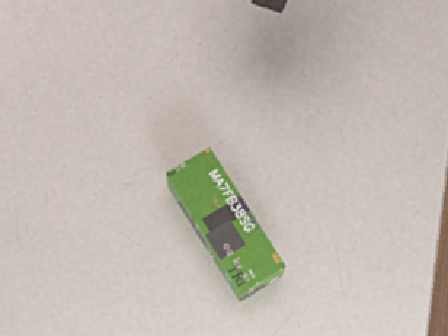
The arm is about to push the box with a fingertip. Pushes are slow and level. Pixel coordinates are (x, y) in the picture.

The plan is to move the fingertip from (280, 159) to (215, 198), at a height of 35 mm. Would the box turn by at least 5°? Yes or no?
Yes
